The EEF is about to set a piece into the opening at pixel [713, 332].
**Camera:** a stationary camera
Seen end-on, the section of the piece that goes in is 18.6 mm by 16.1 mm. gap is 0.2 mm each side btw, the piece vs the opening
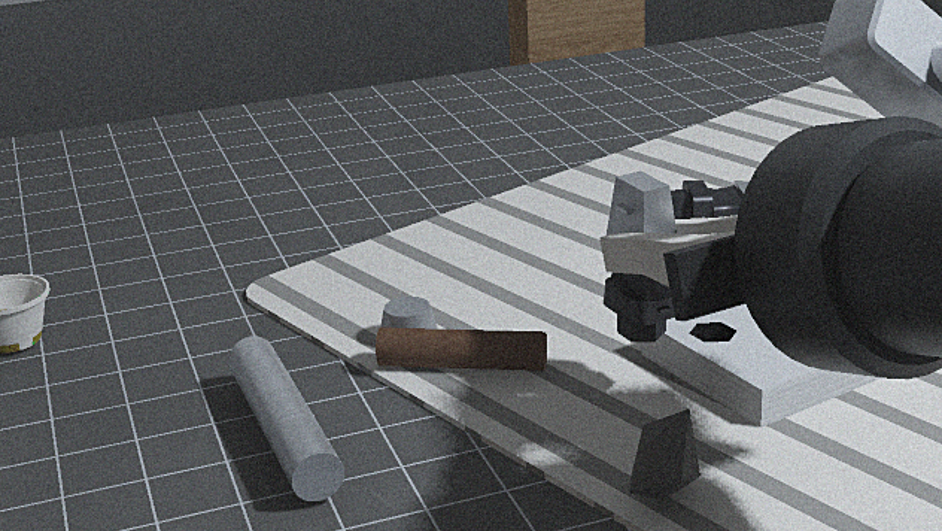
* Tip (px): (641, 332)
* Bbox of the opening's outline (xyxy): [689, 322, 736, 342]
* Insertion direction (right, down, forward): [0.04, 0.93, 0.37]
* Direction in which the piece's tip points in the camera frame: [0.04, 0.93, 0.37]
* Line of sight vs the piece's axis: 63°
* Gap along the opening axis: 8.6 mm
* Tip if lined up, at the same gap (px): (713, 312)
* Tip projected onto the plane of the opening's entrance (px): (641, 353)
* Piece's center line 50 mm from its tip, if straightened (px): (641, 209)

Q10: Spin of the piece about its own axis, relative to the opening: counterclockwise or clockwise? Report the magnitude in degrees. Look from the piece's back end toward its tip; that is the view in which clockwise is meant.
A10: Clockwise, 4°

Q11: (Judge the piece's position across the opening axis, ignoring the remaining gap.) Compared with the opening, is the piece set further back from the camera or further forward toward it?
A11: Further forward

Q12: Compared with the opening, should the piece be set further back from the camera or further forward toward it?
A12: Further back

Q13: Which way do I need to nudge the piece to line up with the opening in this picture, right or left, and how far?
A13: Right, 27.1 mm

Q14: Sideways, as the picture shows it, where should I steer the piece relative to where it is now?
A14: Further right
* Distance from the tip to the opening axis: 33.0 mm
